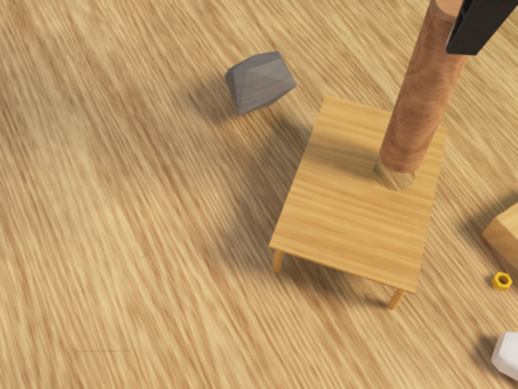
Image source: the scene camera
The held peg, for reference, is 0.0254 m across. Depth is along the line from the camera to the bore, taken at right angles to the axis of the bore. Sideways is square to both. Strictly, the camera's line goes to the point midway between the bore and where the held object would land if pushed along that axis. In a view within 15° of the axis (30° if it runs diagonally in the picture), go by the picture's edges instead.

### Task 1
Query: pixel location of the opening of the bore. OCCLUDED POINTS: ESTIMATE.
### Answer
(393, 173)
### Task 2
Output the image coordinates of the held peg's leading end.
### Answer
(399, 158)
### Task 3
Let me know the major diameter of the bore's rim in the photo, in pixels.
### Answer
43 px
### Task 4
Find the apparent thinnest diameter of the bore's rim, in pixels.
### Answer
32 px
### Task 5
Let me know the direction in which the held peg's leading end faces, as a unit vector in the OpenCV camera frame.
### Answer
[-0.05, 0.59, 0.80]
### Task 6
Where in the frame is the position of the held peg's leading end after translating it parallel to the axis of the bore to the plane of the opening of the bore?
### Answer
(394, 172)
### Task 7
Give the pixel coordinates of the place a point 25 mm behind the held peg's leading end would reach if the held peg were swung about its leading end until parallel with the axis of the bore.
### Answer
(411, 131)
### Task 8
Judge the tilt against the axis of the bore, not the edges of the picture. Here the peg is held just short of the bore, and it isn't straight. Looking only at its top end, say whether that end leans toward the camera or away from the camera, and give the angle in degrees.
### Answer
Away from the camera, 2°
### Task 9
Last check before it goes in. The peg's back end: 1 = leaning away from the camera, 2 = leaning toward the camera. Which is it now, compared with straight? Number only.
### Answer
1
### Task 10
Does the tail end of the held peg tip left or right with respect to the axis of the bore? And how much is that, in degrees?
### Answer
Left, 1°
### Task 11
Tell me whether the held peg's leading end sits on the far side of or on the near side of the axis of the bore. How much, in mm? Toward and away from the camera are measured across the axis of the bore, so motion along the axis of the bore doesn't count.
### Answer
Far side, 1.2 mm
